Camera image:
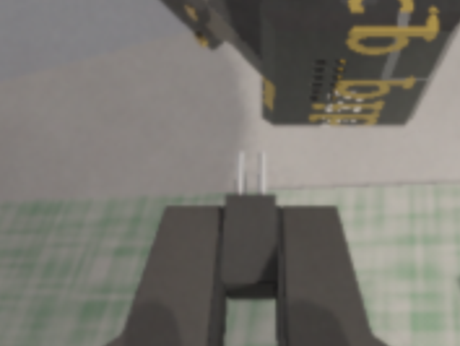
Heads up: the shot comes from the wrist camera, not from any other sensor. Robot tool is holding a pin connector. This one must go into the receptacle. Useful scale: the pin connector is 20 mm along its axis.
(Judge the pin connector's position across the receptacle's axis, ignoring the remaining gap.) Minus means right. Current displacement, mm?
13 mm

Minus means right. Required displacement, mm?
-13 mm
